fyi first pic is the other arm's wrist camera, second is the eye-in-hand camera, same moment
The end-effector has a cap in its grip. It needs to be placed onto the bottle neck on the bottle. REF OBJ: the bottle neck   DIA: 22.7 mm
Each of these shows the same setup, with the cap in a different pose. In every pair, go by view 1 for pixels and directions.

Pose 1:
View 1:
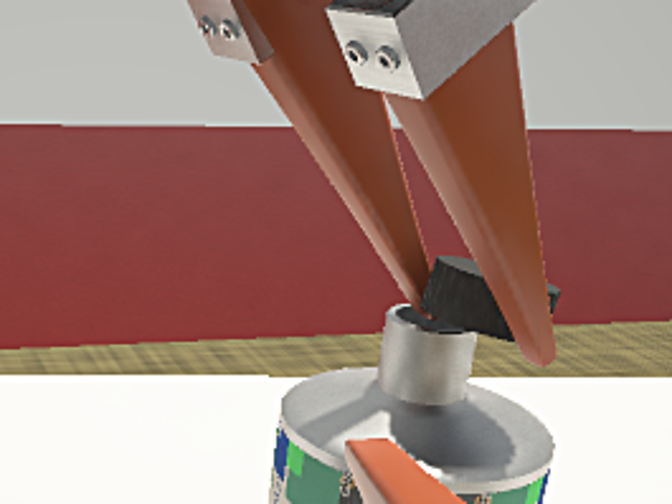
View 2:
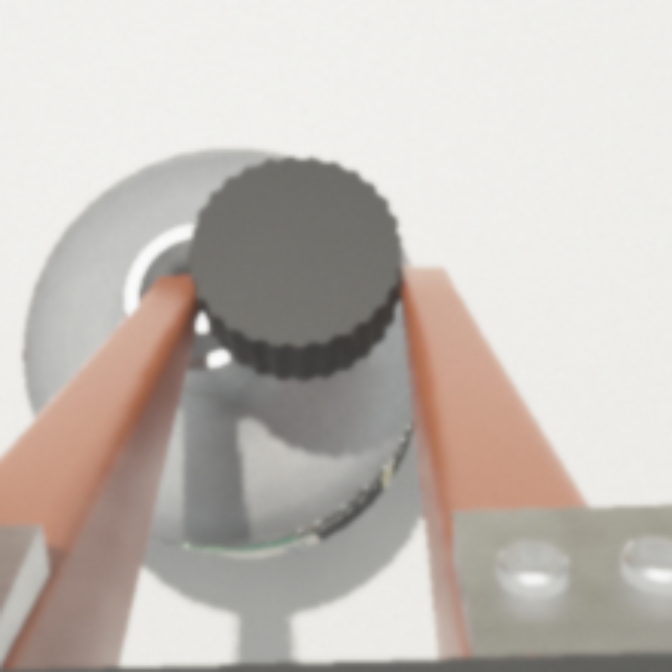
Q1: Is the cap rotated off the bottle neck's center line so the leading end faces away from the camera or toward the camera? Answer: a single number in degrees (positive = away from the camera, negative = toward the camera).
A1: -7.6
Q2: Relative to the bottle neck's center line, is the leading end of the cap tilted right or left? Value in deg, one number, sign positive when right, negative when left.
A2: -8.0
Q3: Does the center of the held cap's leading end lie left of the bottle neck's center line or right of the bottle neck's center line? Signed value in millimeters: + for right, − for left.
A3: 11.3
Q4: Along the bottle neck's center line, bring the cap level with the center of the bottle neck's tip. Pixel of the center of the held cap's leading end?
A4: [477, 336]

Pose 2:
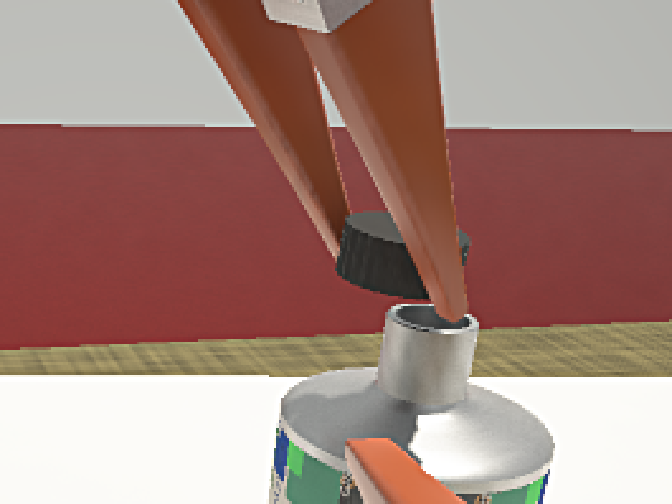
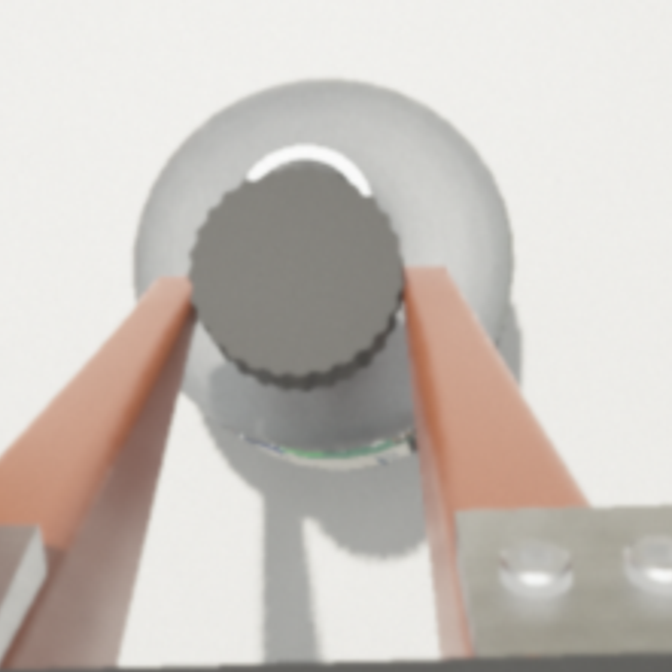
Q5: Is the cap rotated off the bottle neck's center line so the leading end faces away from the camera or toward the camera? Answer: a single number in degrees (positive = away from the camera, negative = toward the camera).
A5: 0.4
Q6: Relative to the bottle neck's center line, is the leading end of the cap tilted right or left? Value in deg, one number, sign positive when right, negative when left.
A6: -3.5
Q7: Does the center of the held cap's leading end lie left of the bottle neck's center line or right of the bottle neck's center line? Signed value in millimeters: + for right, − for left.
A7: -10.3
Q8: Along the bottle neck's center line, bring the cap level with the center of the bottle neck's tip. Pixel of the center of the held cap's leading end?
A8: [388, 325]

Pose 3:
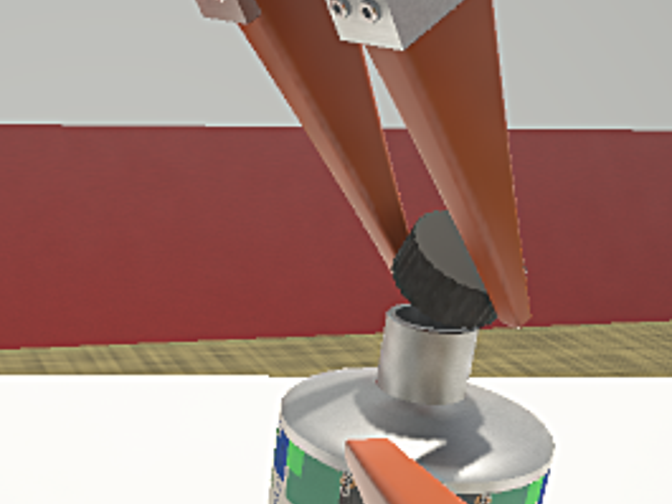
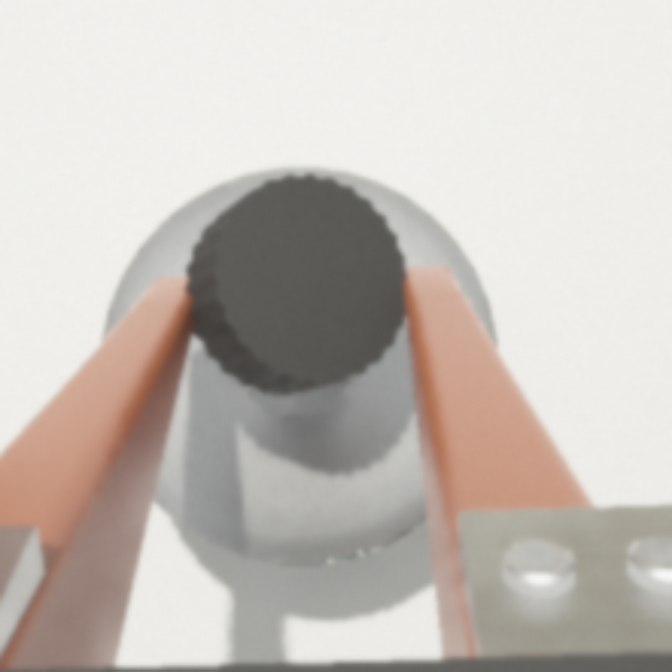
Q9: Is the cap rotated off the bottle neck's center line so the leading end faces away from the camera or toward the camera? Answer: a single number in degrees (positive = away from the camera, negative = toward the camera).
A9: 20.6
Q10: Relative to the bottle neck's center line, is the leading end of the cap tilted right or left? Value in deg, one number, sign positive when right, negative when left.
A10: -19.0
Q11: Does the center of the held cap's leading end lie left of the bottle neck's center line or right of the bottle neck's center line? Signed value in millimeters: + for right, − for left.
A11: 1.7
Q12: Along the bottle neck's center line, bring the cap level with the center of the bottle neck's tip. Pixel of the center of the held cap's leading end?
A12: [440, 315]

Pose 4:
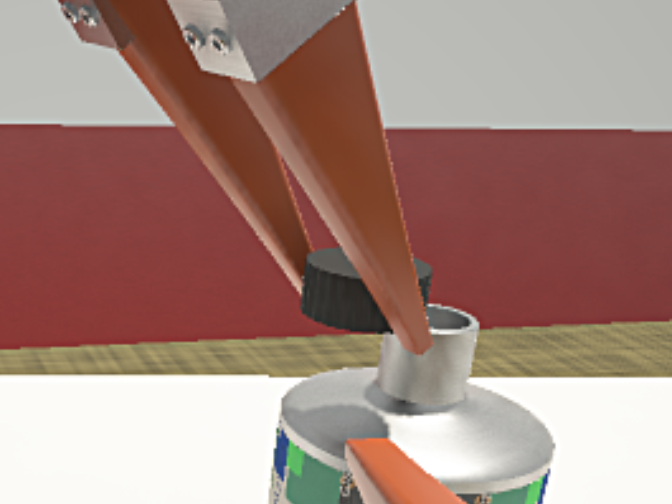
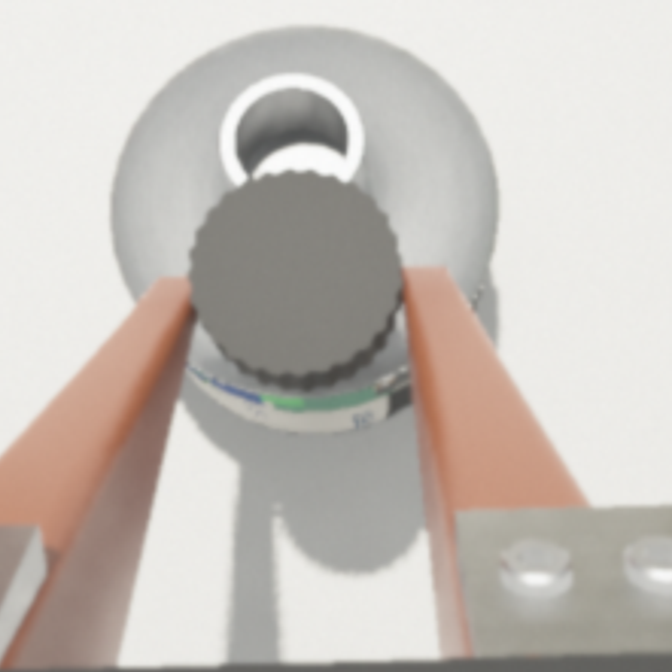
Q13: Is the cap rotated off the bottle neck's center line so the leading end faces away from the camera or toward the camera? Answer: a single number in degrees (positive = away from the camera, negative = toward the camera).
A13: -0.7
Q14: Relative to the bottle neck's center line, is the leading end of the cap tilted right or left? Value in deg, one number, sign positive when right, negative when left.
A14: 0.6
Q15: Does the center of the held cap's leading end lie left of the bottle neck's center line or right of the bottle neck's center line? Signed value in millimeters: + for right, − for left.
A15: -17.0
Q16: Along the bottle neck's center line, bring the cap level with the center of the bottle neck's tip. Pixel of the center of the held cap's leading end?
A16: [358, 330]

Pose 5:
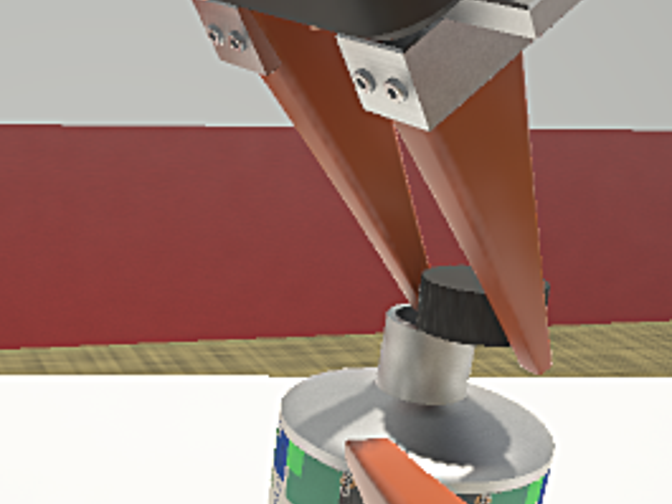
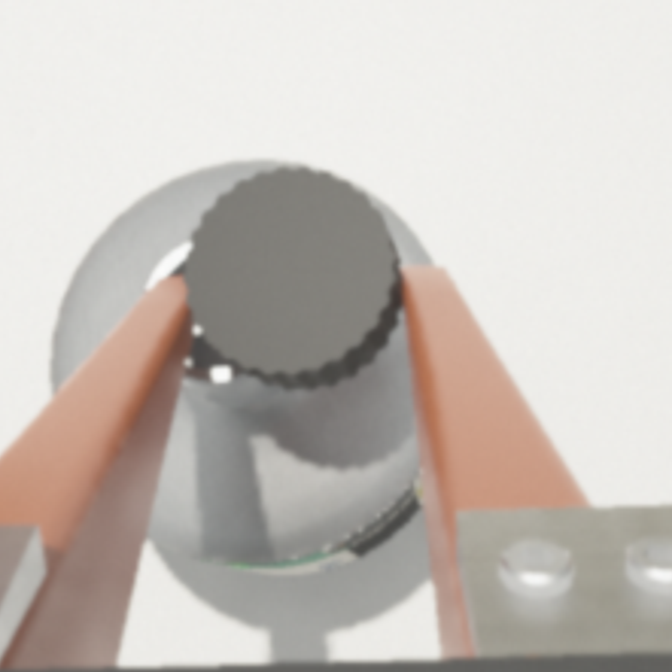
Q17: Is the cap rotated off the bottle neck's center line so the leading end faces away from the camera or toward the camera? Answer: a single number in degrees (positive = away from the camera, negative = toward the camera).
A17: -2.4
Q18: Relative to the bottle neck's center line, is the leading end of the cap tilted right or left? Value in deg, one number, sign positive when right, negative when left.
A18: 2.8
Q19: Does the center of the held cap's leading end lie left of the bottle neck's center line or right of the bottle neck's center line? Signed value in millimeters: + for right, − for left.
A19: 11.0
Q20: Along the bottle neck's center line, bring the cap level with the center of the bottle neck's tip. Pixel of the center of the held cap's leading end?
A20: [476, 333]
